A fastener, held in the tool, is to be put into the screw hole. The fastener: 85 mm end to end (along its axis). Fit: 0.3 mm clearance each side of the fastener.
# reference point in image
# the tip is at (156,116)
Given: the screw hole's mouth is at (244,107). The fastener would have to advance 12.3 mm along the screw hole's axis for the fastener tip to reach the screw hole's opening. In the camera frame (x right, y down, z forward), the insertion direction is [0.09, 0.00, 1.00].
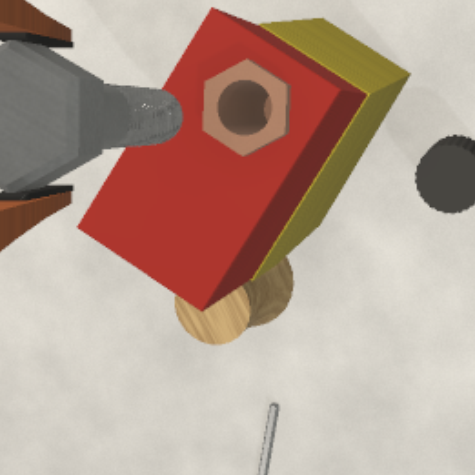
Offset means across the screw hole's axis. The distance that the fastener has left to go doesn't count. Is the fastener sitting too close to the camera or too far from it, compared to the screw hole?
Too far

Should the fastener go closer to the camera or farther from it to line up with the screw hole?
Closer

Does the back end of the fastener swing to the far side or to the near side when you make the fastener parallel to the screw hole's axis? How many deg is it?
far side, 5°

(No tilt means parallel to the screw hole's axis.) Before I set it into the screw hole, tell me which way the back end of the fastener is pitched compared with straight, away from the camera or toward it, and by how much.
Toward the camera by 5°

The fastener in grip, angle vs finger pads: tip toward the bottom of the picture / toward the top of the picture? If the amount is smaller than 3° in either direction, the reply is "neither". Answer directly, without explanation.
neither
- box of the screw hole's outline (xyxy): [217, 79, 271, 135]
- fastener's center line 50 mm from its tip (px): (84,116)
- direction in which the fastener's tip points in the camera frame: [0.00, 0.00, 1.00]
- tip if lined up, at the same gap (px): (231,107)
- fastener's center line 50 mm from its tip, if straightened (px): (65,116)
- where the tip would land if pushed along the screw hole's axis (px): (173,116)
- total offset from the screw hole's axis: 22.1 mm
